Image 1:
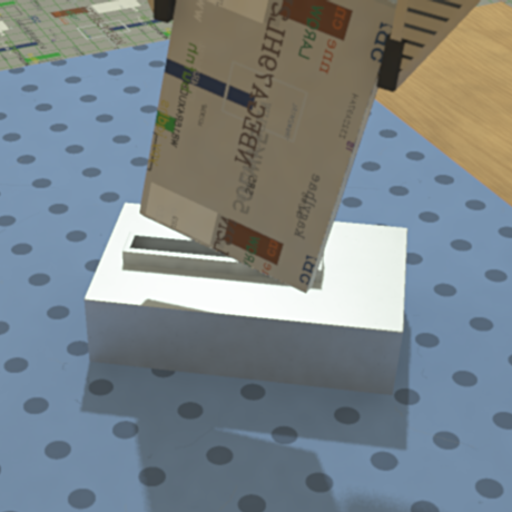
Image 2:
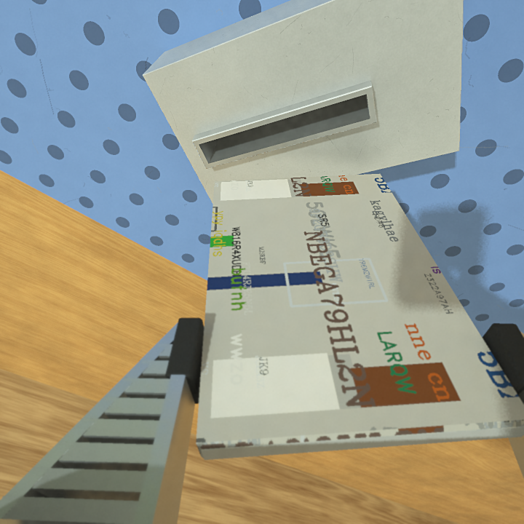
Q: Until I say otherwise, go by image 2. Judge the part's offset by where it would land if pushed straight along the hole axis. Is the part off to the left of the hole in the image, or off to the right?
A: It's off to the right.
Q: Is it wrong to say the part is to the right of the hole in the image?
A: No
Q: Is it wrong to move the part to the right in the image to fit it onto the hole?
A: Yes
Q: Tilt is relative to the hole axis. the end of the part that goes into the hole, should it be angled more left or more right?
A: right
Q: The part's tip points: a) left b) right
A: a
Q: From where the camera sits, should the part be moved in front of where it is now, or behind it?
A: in front
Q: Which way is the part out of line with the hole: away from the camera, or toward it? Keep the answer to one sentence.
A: It is out of line away from the camera.
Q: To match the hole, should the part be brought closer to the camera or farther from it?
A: Closer
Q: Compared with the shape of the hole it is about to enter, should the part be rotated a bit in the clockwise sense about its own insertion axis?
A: No
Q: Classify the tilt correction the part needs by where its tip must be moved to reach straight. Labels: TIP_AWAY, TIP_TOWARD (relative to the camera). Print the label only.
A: TIP_TOWARD
